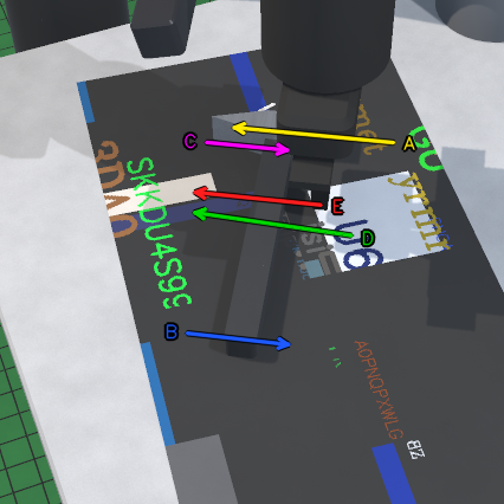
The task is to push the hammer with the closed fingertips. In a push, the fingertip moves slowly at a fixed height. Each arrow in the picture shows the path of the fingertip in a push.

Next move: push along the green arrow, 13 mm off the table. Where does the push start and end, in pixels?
From [350, 235] to [195, 212]

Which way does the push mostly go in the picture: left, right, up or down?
left

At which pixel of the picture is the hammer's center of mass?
[283, 146]

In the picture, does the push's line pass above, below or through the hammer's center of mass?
Below it

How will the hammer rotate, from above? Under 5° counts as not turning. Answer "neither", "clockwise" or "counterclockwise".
clockwise
